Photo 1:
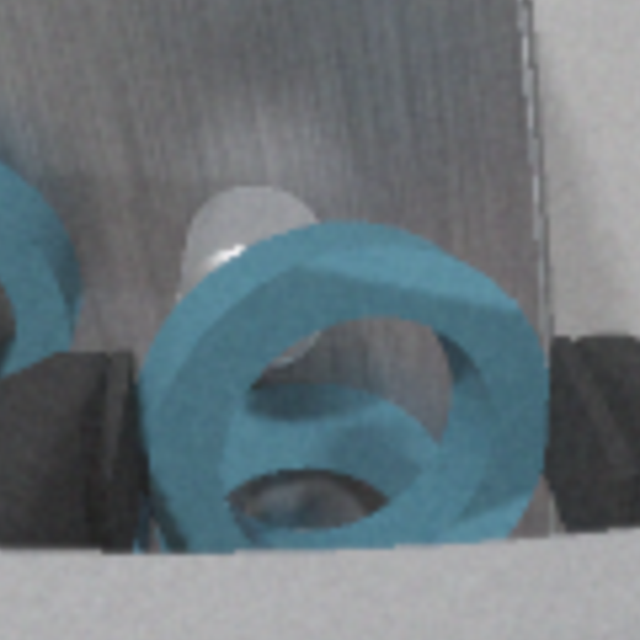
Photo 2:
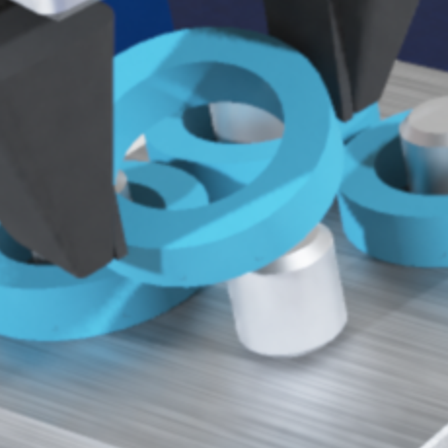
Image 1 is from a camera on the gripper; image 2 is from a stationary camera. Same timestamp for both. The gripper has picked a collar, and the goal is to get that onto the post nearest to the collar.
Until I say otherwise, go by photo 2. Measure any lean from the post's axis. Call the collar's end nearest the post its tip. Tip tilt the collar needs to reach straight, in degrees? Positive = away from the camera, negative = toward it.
-23°
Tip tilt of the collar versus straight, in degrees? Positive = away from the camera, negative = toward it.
+23°
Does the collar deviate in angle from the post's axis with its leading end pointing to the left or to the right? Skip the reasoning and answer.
Right
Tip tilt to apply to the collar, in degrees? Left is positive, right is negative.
+6°
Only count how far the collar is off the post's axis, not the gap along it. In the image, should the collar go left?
No
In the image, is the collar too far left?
Yes
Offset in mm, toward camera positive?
4.4 mm
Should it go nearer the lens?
No
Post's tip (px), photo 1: (249, 320)
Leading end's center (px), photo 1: (328, 413)
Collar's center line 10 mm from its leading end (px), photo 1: (358, 447)
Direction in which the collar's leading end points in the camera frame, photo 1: [-0.28, -0.10, 0.96]
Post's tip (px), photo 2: (275, 236)
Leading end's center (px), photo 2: (207, 174)
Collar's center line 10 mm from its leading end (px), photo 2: (192, 138)
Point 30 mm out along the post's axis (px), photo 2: (245, 86)
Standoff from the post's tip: 17.1 mm
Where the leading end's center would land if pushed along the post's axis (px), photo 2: (225, 259)
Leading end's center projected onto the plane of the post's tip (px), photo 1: (327, 329)
